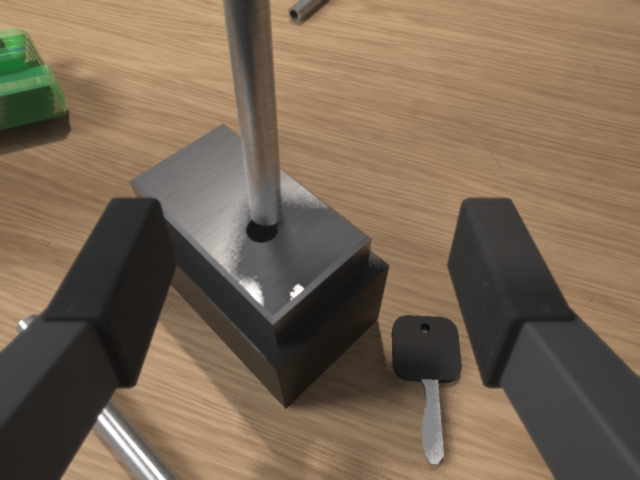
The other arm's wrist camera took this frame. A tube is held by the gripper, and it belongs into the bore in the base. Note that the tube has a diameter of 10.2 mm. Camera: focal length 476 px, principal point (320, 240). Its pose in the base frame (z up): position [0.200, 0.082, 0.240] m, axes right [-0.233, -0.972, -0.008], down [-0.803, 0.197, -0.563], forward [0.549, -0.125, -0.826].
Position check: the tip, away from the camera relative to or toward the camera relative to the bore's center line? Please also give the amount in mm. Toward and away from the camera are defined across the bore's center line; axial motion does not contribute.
away, 5 mm
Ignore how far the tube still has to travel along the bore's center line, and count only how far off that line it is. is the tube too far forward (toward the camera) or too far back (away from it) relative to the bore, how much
too far back, 5 mm
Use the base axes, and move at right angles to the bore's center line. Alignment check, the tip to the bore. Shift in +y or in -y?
+y
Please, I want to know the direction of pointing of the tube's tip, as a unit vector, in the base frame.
[-0.10, 0.05, -0.99]
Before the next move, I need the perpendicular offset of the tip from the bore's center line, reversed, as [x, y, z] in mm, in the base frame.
[-5.1, 2.4, 0.0]
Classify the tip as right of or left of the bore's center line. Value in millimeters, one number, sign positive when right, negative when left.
2
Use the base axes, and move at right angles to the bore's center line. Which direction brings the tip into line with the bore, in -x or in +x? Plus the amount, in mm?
-x, 5 mm
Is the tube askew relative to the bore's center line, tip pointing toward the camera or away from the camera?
toward
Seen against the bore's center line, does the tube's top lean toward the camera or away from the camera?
away
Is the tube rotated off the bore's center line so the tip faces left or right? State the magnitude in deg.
left, 3°
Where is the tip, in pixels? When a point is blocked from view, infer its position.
(266, 213)
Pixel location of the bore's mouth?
(262, 229)
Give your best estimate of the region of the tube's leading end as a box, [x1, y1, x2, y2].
[251, 202, 282, 225]
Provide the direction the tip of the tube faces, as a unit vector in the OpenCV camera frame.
[-0.02, 0.65, 0.76]
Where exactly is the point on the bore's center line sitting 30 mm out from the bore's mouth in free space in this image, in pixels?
(250, 163)
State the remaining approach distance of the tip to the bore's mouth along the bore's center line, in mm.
1 mm
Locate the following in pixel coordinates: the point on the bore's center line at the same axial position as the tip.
(262, 227)
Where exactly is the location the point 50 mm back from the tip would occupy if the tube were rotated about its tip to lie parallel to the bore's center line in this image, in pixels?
(245, 84)
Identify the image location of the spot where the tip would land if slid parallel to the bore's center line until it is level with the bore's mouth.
(267, 215)
